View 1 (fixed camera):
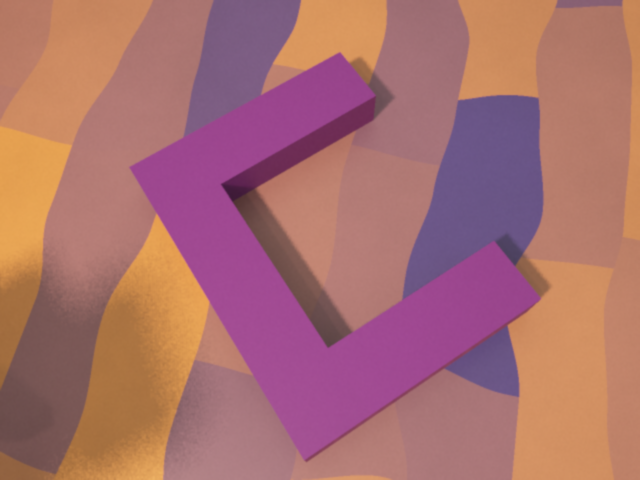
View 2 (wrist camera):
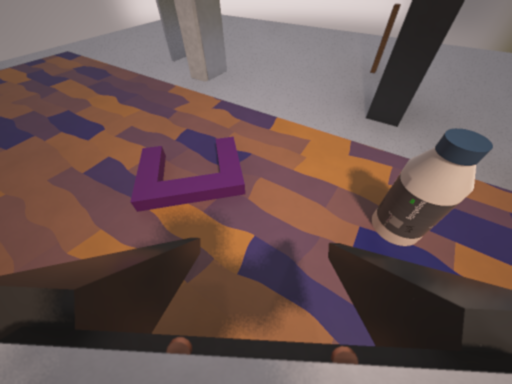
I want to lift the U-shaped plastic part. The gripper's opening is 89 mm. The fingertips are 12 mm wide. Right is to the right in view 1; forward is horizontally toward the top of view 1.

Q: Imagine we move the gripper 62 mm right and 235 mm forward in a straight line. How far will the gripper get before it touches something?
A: All the way
